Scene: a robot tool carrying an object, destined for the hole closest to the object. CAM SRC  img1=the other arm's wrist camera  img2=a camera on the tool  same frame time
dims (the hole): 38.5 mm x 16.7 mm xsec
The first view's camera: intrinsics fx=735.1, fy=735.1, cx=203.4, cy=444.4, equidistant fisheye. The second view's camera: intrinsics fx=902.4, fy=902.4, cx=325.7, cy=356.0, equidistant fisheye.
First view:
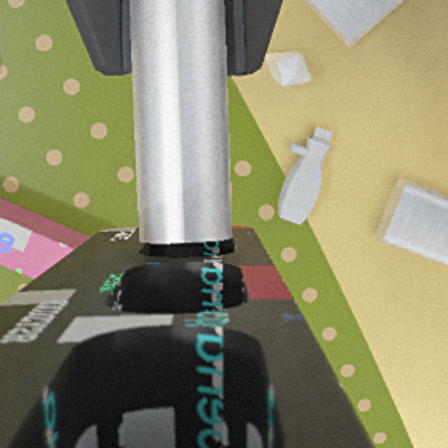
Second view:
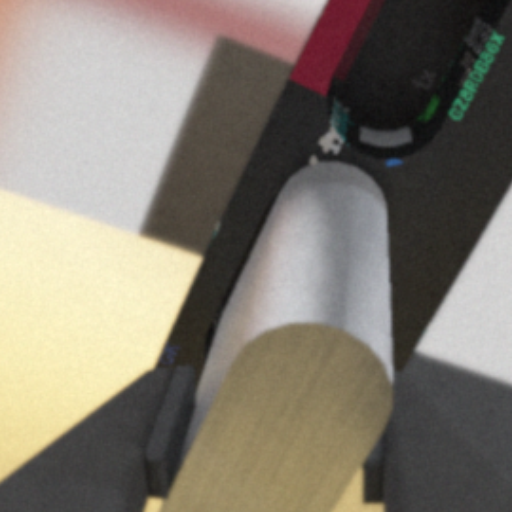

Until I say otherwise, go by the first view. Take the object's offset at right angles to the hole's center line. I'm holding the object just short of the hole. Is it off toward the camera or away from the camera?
It's off toward the camera.

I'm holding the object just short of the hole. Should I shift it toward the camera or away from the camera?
I should shift it away from the camera.

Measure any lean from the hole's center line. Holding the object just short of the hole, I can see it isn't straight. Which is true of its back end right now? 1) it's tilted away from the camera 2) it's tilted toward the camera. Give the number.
1
